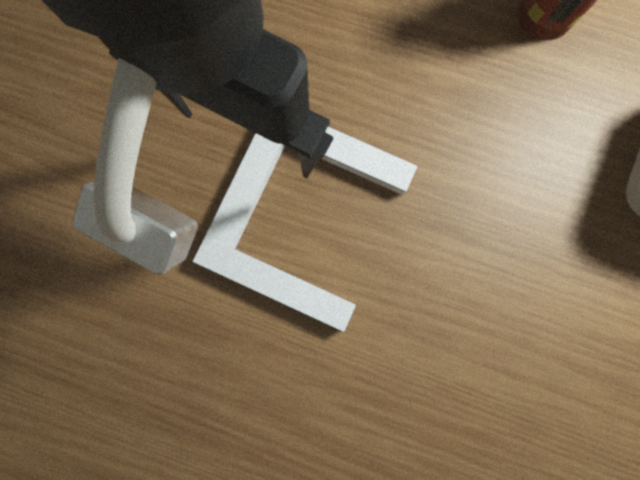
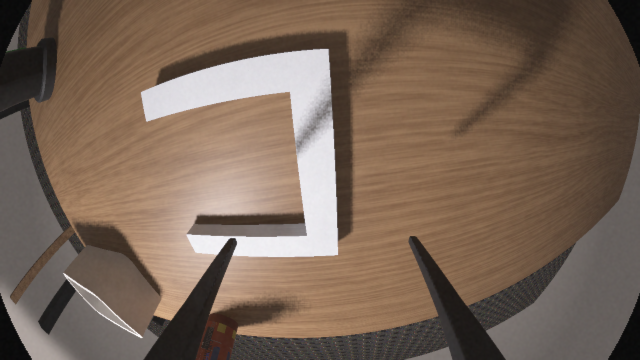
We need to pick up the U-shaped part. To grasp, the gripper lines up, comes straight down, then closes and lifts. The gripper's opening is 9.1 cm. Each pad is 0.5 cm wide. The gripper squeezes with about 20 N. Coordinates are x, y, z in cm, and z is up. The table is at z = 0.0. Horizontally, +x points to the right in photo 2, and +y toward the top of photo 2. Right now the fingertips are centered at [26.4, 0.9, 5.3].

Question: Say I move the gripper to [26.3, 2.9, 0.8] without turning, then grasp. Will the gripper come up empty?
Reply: No.
